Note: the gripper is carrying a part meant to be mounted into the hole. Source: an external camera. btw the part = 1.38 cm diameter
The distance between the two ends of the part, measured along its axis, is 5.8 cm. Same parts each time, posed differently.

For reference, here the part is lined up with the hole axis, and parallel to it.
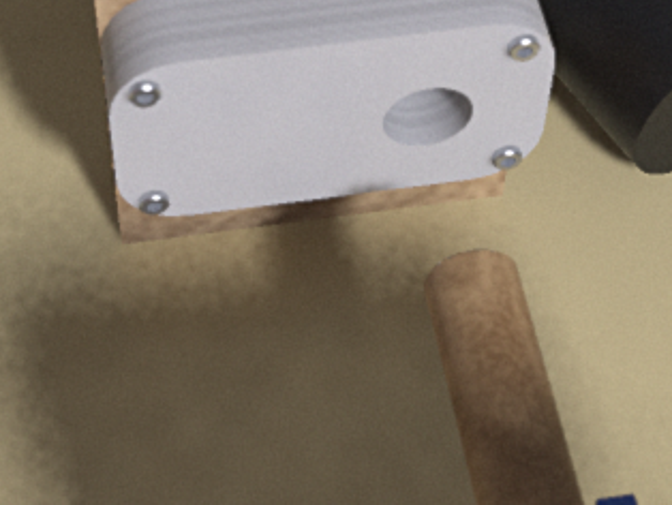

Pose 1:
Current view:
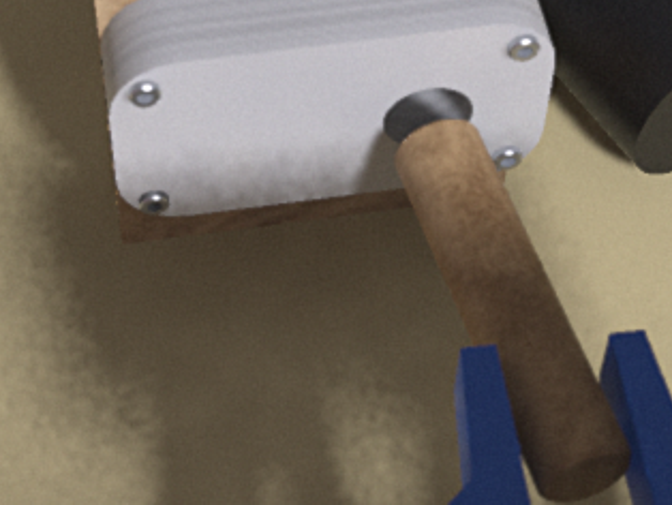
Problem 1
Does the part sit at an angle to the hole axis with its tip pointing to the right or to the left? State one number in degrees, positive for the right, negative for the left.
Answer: -8.2

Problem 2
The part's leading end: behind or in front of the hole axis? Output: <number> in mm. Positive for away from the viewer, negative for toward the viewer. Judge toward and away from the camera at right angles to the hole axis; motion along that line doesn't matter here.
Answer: 0.2
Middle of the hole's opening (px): (427, 117)

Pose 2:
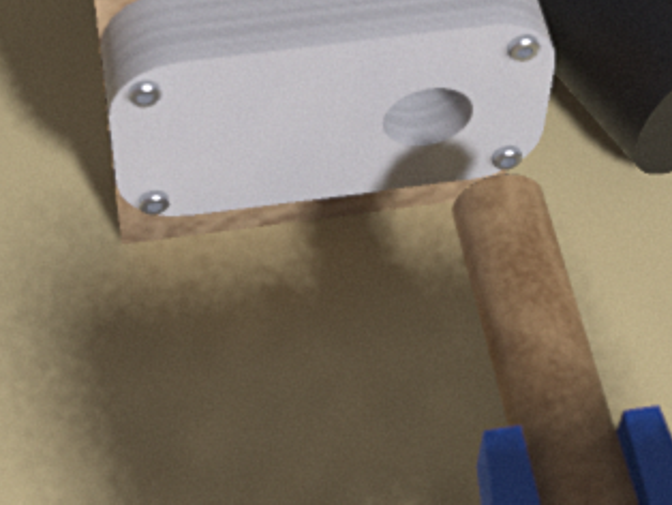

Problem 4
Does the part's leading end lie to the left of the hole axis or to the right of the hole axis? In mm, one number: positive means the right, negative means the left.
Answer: 6.7

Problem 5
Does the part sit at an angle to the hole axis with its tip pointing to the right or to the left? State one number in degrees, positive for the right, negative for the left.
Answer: 0.0
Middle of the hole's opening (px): (427, 117)

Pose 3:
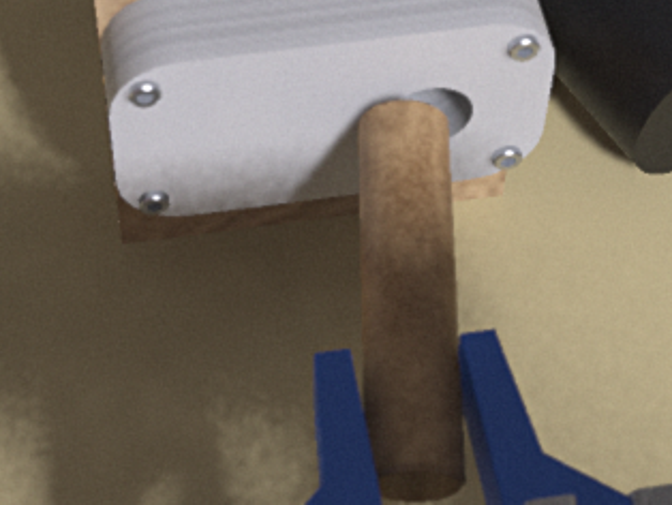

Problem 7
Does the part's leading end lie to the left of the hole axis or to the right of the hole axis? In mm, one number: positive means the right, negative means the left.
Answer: -3.8

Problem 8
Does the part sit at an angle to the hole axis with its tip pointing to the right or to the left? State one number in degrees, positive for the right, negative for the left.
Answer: 10.6

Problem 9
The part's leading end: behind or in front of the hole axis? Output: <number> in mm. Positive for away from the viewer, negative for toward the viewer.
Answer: -2.6
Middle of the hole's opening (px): (427, 117)
